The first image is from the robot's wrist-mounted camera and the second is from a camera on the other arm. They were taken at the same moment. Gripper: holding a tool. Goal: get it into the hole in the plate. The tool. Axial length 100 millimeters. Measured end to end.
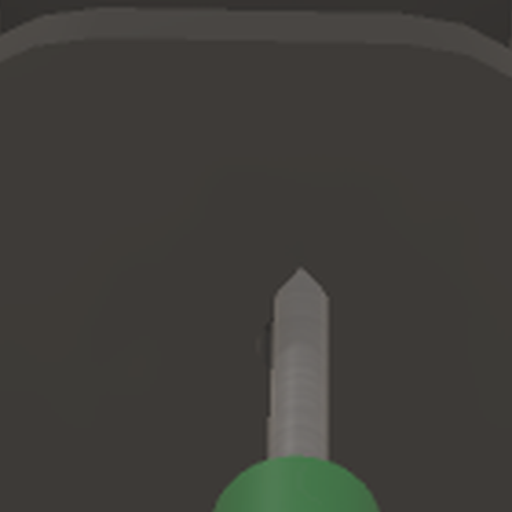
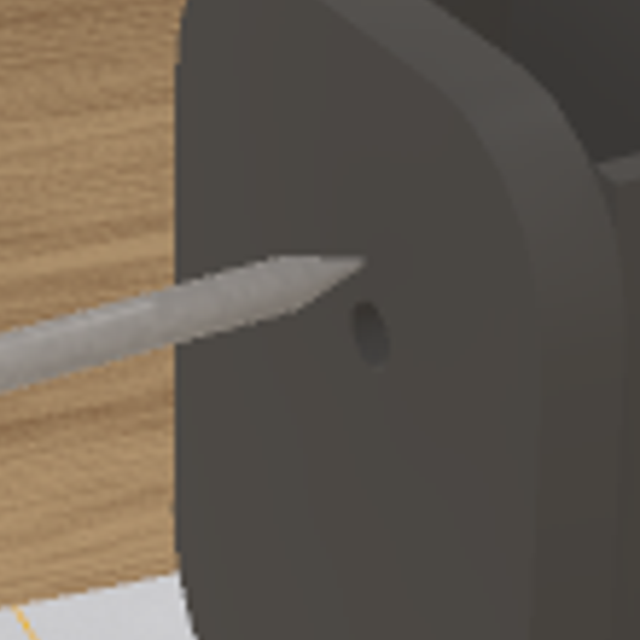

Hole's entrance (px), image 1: (292, 345)
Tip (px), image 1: (301, 272)
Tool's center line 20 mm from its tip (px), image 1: (299, 393)
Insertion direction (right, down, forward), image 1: [0.01, -0.55, 0.84]
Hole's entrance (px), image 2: (370, 334)
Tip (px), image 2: (361, 262)
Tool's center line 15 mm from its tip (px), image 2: (169, 316)
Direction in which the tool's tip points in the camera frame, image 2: [0.80, -0.21, 0.56]
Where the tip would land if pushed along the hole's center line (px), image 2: (376, 258)
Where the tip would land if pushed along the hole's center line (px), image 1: (301, 265)
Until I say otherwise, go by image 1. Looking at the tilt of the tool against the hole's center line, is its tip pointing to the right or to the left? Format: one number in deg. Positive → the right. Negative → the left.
0
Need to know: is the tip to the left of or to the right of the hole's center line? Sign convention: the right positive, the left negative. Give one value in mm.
0.7
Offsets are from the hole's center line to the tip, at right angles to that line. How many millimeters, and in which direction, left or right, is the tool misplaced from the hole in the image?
0.7 mm, right
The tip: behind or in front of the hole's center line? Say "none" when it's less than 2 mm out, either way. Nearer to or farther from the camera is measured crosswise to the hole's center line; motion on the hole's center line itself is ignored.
In front
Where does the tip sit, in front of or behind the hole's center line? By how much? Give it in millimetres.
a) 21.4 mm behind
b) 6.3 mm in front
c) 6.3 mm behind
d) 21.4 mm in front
b
